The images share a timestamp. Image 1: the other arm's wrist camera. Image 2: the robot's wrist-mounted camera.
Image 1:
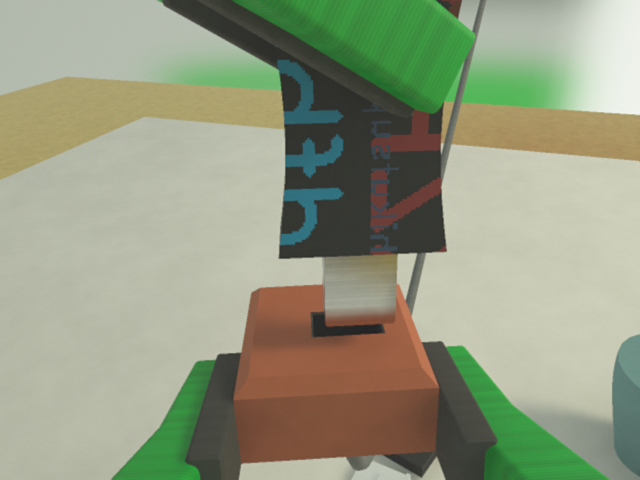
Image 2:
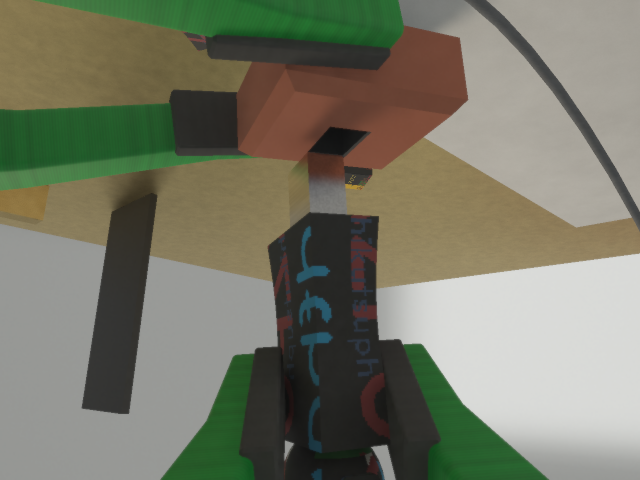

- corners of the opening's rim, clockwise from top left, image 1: (312, 313), (376, 309), (383, 332), (313, 336)
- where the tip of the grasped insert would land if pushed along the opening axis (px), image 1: (358, 335)
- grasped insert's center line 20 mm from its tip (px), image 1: (358, 213)

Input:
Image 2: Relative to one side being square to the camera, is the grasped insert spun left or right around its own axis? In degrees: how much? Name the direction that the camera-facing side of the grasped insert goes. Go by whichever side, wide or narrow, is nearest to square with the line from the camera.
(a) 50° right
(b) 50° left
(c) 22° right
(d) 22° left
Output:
c
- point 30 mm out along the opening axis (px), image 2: (347, 278)
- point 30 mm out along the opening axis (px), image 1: (343, 175)

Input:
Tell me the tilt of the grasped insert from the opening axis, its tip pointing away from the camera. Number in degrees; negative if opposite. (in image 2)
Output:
-1

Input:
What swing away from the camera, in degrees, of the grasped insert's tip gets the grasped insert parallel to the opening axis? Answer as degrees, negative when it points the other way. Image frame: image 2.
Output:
1

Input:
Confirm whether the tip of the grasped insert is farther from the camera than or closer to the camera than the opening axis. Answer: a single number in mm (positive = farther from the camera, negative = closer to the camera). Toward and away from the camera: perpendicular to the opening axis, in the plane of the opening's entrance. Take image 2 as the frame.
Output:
0
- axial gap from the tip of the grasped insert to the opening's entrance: 5 mm
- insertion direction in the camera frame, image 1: [0.03, 0.92, 0.39]
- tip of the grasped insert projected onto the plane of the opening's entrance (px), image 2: (313, 144)
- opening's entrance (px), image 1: (346, 322)
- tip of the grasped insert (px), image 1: (357, 314)
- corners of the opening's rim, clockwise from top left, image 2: (331, 127), (369, 132), (343, 156), (308, 153)
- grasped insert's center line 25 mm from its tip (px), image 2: (320, 278)

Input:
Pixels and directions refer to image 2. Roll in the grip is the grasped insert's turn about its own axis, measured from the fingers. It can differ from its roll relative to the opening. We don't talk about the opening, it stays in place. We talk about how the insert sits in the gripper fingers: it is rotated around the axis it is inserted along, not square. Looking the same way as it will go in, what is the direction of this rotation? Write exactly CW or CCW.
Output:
CW

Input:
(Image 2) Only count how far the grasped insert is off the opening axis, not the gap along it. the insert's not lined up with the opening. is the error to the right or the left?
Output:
to the left

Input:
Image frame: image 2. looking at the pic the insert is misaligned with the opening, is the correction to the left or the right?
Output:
to the right
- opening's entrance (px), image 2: (337, 143)
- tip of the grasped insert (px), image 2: (314, 164)

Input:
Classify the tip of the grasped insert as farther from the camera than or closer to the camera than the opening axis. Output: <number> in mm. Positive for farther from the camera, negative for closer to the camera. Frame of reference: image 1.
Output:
-5

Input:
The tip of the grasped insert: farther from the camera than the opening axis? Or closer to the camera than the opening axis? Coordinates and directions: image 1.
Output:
closer

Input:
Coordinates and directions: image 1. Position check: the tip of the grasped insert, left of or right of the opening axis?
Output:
right

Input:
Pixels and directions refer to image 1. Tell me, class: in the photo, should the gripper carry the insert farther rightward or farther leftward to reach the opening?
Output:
It should carry it farther leftward.
